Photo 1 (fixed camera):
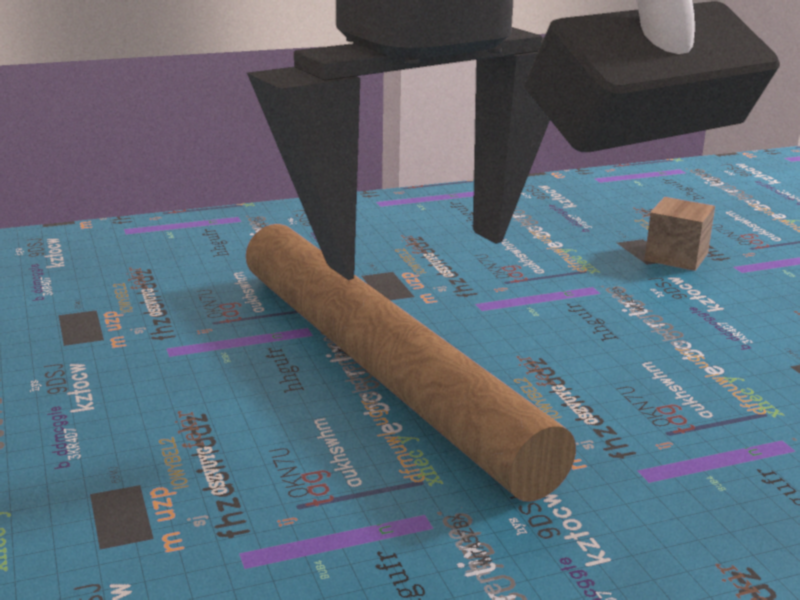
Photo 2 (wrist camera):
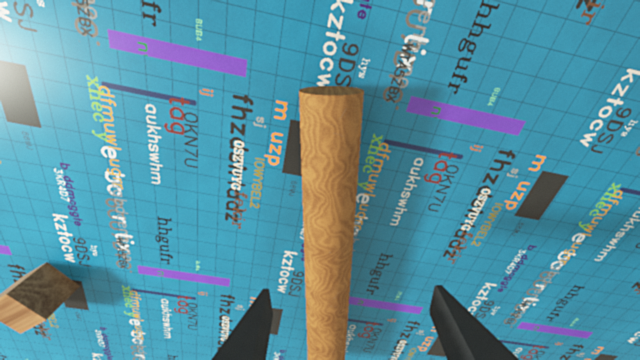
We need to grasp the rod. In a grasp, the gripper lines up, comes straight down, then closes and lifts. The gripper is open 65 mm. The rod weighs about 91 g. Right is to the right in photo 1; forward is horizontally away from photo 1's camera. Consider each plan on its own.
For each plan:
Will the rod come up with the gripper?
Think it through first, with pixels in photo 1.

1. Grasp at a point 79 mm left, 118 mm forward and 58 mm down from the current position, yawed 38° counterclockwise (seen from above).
Open fingertips: (222, 291) and (279, 243)
Their height above the table: 11 mm
Way in: clear.
The fingers overlap it by 19 mm from their tips.
They meet a corner or a slope.
That's too steep for friction to hold.
Answer: No

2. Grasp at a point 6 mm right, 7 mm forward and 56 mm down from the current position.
Open fingertips: (360, 397) and (492, 356)
Their height above the table: 13 mm
Way in: clear.
The fingers overlap it by 17 mm from their tips.
Width at the pads: 29 mm
Once gripped, the pads press on it head-on.
Weight: about 91 g
Center of mass: (383, 338), 33 mm horizontally from the middle of where it's gripped
The pads can hold that.
Answer: Yes

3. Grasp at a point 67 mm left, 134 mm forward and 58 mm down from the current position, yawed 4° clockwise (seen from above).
Open fingertips: (219, 265) and (336, 243)
Their height above the table: 11 mm
Way in: clear.
The fingers overlap it by 19 mm from their tips.
Width at the pads: 29 mm
Once gripped, the pads press on it head-on.
Weight: about 91 g
Center of mass: (383, 338), 109 mm horizontally from the middle of where it's gripped
The pads can hold that.
Answer: Yes

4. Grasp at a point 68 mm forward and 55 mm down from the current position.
Open fingertips: (349, 324) and (468, 292)
Their height above the table: 13 mm
Way in: a finger hits the rod at (357, 299).
Answer: No

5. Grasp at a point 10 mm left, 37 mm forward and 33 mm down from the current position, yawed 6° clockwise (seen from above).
Open fingertips: (317, 305) and (455, 278)
Their height above the table: 36 mm
Way in: clear.
Between the pads: nothing. They close 6 mm short of it.
Answer: No

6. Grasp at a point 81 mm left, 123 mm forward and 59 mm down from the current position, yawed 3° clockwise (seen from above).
Open fingertips: (188, 276) and (307, 252)
Their height above the table: 10 mm
Way in: clear.
The fingers overlap it by 20 mm from their tips.
Width at the pads: 29 mm
Once gripped, the pads press on it head-on.
Weight: about 91 g
Center of mass: (383, 338), 108 mm horizontally from the middle of where it's gripped
The pads can hold that.
Answer: Yes

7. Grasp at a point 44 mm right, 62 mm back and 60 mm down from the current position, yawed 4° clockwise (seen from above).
Open fingertips: (461, 510) and (612, 459)
Their height above the table: 9 mm
Way in: clear.
The fingers overlap it by 21 mm from their tips.
Width at the pads: 29 mm
Once gripped, the pads press on it head-on.
Weight: about 91 g
Center of mass: (383, 338), 108 mm horizontally from the middle of where it's gripped
The pads can hold that.
Answer: Yes

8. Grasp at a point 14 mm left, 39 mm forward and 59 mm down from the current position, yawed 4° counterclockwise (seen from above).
Open fingertips: (316, 365) and (437, 325)
Their height above the table: 9 mm
Way in: clear.
The fingers overlap it by 20 mm from their tips.
Width at the pads: 31 mm
Once gripped, the pads press on it about 5° from head-on.
Weight: about 91 g
Center of mass: (383, 338), 5 mm horizontally from the middle of where it's gripped
The pads can hold that.
Answer: Yes
